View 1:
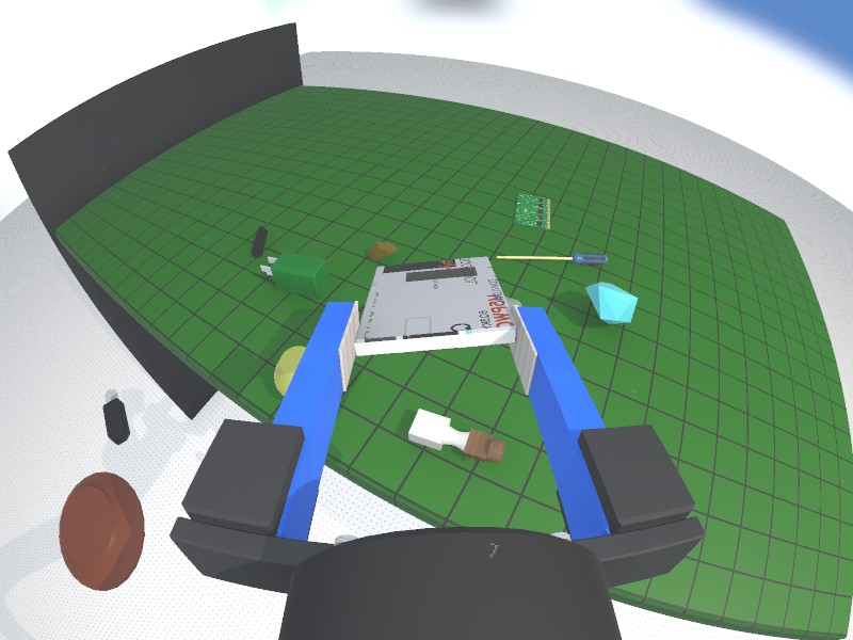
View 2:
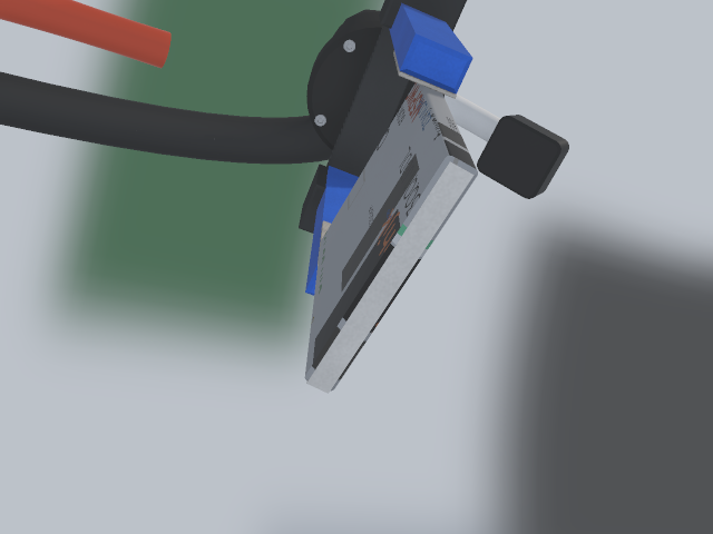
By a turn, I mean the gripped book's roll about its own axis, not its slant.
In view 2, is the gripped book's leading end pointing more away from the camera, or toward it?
Toward
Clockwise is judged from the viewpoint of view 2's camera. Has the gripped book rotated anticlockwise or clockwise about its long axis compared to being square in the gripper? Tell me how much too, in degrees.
7.4° clockwise
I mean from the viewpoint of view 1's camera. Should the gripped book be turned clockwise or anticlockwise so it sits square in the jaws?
Clockwise
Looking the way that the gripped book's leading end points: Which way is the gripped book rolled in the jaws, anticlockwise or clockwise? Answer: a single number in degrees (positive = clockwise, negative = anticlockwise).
-7.4
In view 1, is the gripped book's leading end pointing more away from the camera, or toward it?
Away
